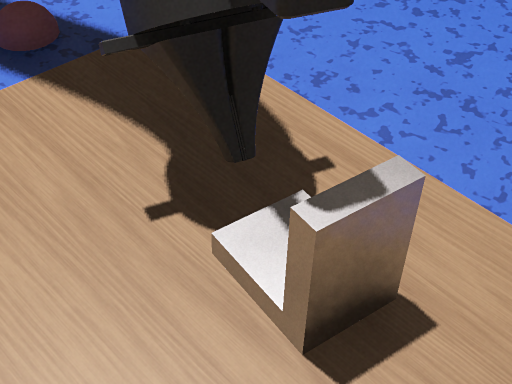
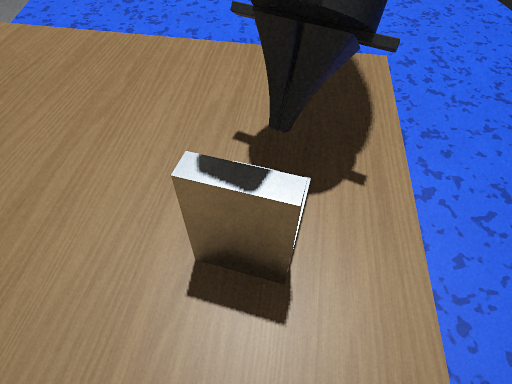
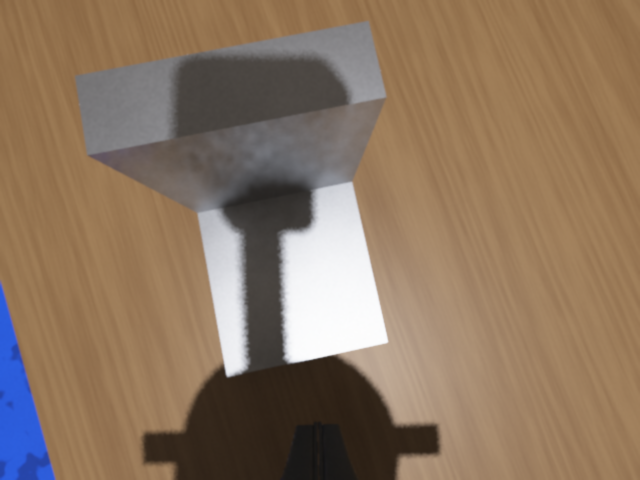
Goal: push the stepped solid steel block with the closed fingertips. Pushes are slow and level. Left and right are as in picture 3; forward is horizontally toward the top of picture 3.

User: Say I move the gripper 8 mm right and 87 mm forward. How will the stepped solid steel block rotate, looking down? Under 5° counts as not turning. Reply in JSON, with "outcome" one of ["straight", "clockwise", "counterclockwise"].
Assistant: {"outcome": "counterclockwise"}

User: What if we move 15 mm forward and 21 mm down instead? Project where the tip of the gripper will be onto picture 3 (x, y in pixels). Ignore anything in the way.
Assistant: (318, 359)
